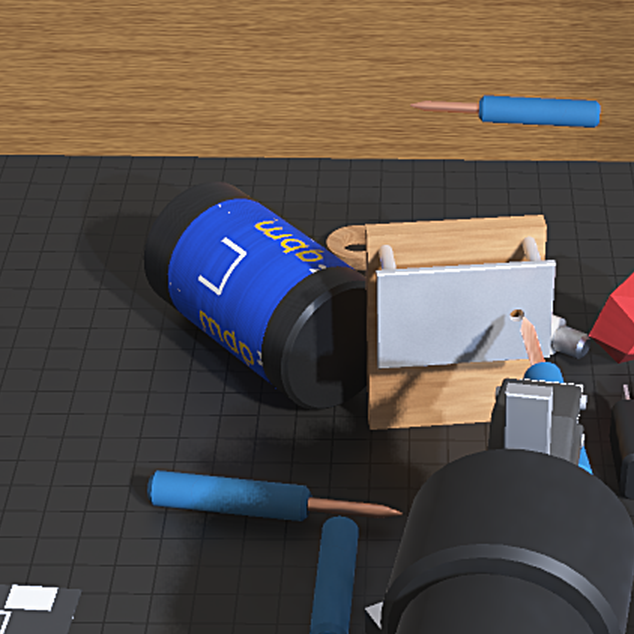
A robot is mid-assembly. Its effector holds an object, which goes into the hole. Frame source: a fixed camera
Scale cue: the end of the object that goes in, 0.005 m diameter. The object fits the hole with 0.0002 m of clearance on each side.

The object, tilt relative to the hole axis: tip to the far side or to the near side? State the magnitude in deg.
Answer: 0°
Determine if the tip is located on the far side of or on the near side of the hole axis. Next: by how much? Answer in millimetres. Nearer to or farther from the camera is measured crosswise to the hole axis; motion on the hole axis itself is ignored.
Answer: 8.6 mm to the near side
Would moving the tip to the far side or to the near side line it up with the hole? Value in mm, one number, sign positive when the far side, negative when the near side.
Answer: 8.6
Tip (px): [524, 317]
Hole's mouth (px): [517, 315]
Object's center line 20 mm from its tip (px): [533, 350]
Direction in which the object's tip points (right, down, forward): [-0.14, -0.65, 0.75]
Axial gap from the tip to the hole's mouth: 14.7 mm
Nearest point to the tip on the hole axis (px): [523, 338]
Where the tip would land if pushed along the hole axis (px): [517, 294]
